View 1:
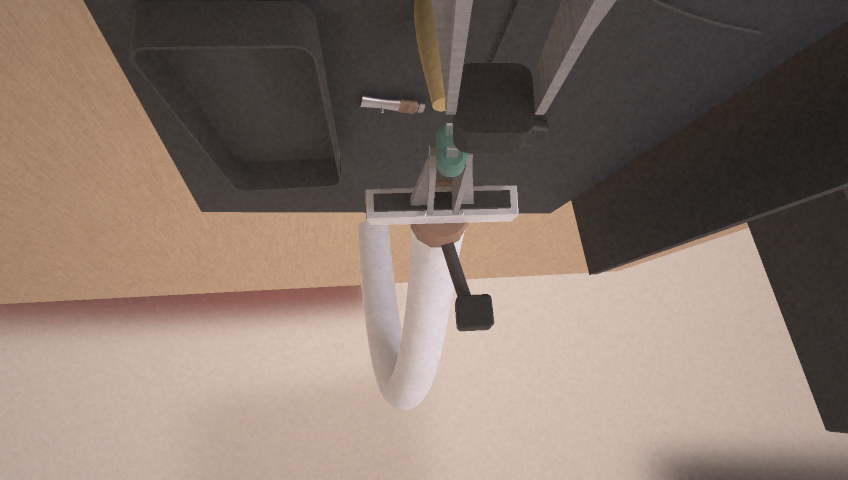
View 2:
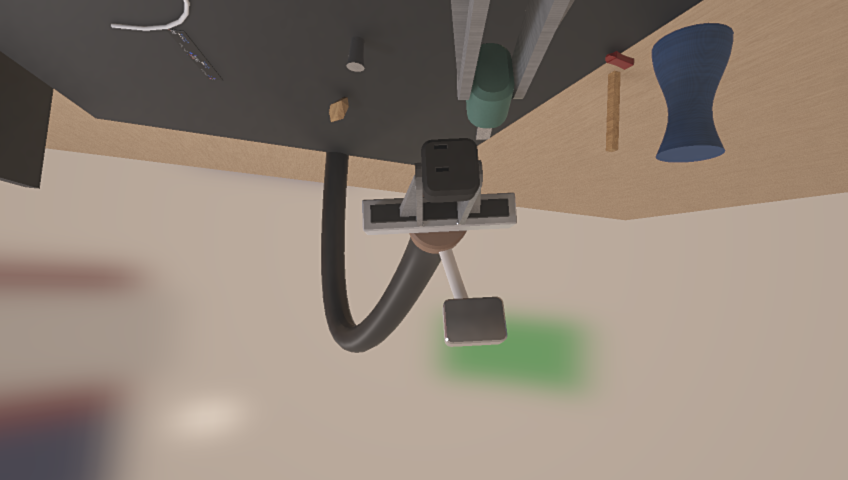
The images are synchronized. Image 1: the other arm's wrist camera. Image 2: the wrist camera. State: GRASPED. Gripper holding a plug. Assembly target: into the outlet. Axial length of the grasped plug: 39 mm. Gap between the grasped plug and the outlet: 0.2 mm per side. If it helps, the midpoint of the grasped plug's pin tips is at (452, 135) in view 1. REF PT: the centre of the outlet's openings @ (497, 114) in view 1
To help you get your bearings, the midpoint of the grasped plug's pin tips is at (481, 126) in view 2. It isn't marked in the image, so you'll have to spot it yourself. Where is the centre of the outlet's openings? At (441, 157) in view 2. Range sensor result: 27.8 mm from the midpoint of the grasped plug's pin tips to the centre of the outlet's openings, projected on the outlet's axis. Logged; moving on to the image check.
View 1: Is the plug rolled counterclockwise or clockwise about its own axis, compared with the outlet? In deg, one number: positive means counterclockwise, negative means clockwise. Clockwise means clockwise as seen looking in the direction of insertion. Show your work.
Across its tip, its midline runs from (446, 136) to (458, 135)
Matched to the outlet, that would run from (446, 135) to (458, 135)
So it's rolled about 2° clockwise
Answer: -2

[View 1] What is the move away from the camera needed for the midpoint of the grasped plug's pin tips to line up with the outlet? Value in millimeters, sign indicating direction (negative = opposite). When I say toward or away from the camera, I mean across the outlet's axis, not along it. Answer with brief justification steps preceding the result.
View 1: tip at (452, 135), outlet at (497, 114)
View 2: tip at (481, 126), outlet at (441, 157)
Let g be the gap along the axis, d the offset away from view 1's camera, and s the offset to the right in view 1
s ≈ -18.8 mm
In view 1 it looks 16.1 mm out along the axis: 0.56 g - 0.83 d - 0.07 s = 16.1
In view 2 it looks 17.1 mm out along the axis: 0.32 g + 0.86 d - 0.4 s = 17.1
Solving: g = 27.7 mm, d = 0.8 mm
Answer: -0.8

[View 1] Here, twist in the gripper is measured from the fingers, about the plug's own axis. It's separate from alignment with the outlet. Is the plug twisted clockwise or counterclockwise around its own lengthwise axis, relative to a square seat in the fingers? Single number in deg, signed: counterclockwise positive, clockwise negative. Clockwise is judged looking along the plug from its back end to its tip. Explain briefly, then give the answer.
Across its tip, its midline runs from (446, 136) to (458, 135)
Square in the fingers, that would run from (446, 135) to (458, 135)
So it's rolled about 0°
Answer: 0

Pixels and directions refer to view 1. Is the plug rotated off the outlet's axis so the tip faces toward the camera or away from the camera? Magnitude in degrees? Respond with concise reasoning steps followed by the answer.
Tip at (452, 135)
30 mm back along its center line: (450, 151)
If it were straight, that would be at (449, 161)
The difference has a component of 9.7 px away from the camera
At about 1.54 px/mm, that's 9.7 / 1.54 = 6.3 mm
Its back end leans asin(6.3 / 30) = 12° that way, so its tip points toward the camera
Answer: Toward, 12 deg
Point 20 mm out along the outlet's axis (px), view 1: (490, 137)
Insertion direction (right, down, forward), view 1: [0.00, -0.26, -0.97]
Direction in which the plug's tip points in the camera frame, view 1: [-0.04, -0.05, -1.00]
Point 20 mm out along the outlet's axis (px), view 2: (443, 145)
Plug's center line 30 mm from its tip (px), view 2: (488, 83)
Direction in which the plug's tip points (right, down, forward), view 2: [0.04, 0.31, 0.95]
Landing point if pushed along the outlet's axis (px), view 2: (474, 147)
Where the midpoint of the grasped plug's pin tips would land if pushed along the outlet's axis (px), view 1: (456, 104)

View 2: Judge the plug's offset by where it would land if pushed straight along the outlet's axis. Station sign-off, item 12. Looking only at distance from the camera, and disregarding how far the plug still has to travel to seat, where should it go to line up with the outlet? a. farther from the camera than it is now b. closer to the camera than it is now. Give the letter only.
b

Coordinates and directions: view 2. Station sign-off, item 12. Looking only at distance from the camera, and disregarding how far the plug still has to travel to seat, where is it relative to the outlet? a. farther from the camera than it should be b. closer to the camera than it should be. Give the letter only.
a
